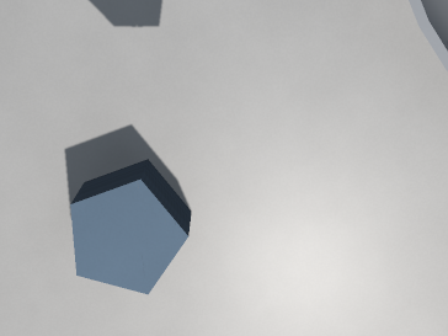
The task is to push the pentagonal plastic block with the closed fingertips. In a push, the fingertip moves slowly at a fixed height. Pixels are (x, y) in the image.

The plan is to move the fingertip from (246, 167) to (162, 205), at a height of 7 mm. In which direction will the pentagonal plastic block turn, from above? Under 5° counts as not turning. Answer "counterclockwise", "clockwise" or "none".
none
